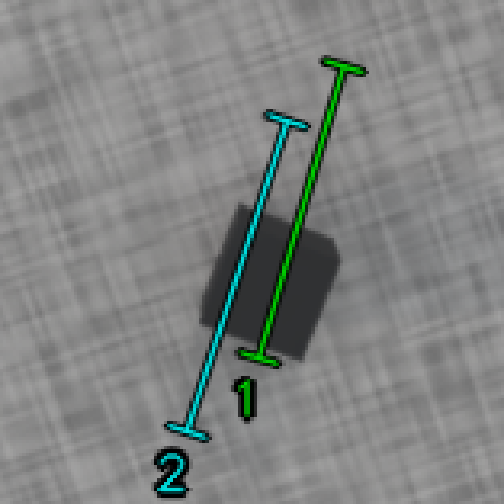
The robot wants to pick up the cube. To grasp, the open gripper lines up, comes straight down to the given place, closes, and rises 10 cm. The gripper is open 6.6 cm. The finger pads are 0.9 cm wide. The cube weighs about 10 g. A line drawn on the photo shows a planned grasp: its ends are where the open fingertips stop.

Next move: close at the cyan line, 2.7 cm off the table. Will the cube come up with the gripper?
No
